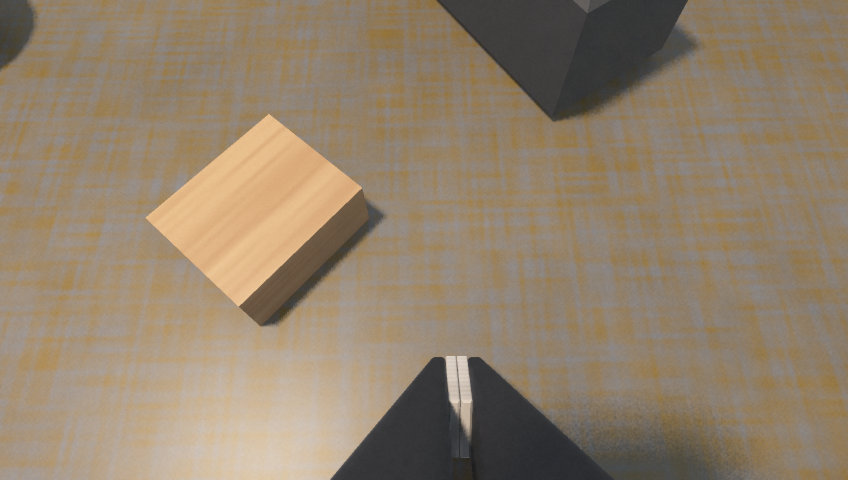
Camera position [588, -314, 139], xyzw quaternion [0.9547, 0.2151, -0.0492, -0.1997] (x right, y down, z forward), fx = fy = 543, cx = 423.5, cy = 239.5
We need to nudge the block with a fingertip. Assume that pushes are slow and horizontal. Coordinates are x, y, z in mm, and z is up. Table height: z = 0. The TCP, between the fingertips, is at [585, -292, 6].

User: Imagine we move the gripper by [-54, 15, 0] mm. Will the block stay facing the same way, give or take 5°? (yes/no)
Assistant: yes
